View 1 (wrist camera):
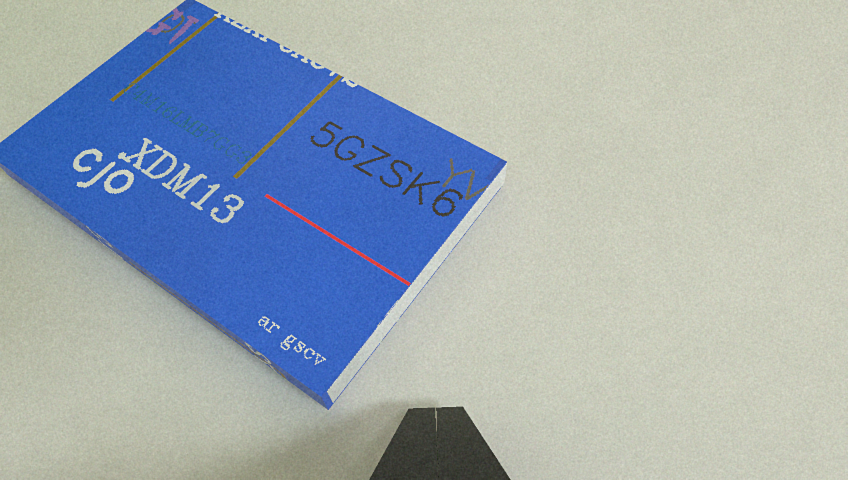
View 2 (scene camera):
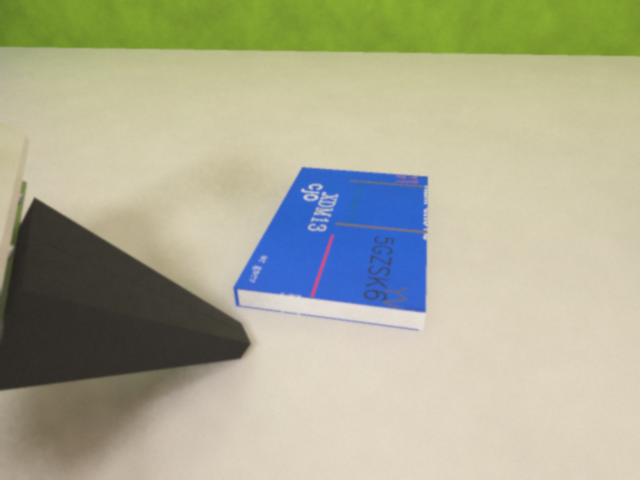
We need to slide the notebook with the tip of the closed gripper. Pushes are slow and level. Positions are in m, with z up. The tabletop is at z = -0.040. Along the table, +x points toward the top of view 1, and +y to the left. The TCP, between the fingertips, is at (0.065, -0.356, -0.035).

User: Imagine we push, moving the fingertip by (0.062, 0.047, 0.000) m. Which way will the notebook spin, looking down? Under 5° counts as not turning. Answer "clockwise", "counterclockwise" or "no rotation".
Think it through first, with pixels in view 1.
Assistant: The push goes from (436, 418) to (283, 220).
In view 1, it goes mostly up.
The center of mass is at (247, 168).
The push's line passes through the center of mass.
Pushing up, through the center of mass, slides it with almost no turn.
Answer: no rotation
